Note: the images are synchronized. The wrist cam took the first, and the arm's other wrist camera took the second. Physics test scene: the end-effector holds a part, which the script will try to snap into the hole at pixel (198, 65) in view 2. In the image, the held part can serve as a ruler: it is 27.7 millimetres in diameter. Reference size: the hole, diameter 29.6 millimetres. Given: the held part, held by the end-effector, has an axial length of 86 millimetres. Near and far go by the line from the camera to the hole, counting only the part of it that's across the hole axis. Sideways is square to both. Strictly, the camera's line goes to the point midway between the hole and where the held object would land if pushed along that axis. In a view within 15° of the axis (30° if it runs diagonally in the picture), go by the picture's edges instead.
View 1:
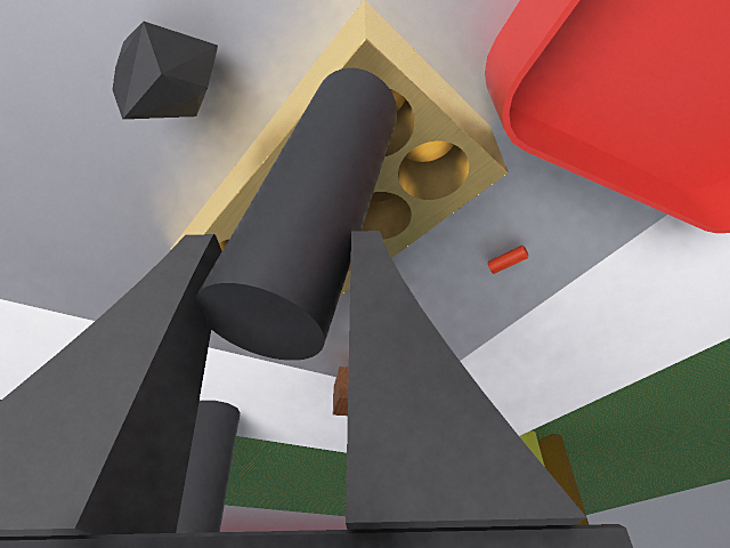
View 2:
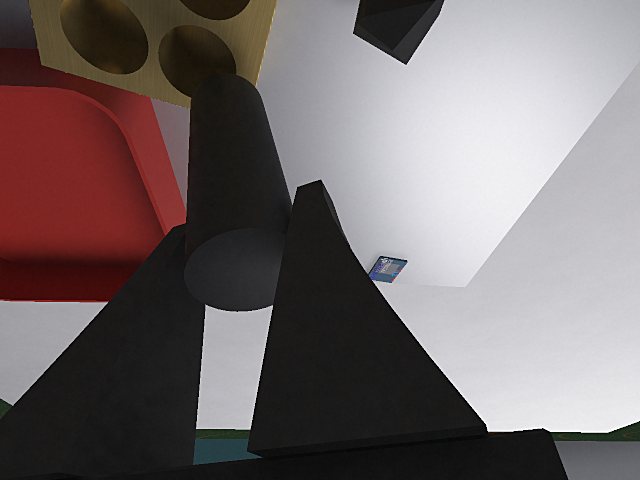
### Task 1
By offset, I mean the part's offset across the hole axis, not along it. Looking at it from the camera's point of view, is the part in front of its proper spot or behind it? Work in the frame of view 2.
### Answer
behind
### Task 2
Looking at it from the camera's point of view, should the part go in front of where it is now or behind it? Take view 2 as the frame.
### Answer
front
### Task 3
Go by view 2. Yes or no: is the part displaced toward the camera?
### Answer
No
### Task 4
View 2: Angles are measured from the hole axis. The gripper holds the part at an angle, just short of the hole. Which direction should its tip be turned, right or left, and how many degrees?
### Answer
Right, 8 degrees
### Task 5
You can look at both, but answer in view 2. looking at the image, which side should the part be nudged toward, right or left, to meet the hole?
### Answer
left
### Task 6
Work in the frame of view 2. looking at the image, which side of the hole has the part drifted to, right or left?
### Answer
right
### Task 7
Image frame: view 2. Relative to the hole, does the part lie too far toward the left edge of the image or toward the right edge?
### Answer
It lies too far toward the right edge.
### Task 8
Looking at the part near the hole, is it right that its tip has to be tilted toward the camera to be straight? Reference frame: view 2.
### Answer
Yes
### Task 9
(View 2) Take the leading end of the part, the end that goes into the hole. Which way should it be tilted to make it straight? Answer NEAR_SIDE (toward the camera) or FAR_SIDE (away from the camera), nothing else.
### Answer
NEAR_SIDE
